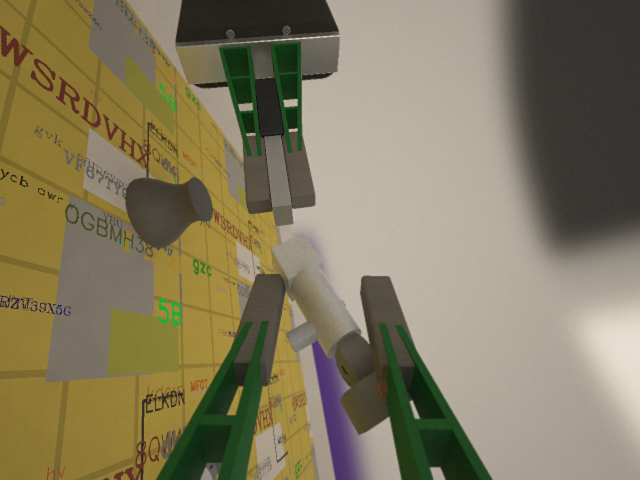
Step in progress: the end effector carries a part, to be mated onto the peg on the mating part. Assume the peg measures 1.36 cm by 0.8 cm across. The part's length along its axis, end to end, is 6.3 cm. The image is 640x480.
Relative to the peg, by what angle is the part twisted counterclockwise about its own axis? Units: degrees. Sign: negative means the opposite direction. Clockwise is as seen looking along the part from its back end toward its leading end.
0.0
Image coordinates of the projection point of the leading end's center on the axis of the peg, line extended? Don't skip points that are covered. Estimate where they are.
(289, 258)
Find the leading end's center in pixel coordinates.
(288, 253)
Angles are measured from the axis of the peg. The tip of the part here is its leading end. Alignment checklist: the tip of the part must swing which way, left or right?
right
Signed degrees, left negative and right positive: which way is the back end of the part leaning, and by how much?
+20.5°
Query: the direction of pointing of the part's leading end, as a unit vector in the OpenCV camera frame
[-0.50, -0.72, 0.48]
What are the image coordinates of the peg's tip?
(283, 216)
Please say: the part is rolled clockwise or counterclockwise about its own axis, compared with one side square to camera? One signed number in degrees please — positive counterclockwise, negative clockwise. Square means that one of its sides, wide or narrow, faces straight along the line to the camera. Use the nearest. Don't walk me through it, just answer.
-11.9
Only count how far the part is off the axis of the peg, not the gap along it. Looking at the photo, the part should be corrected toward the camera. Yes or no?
No
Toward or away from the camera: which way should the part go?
Away from the camera
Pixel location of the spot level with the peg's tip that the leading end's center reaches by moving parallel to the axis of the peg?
(283, 211)
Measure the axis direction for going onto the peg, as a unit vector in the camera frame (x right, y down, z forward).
[-0.17, -0.82, 0.55]
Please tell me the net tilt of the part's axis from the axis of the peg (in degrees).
20.5
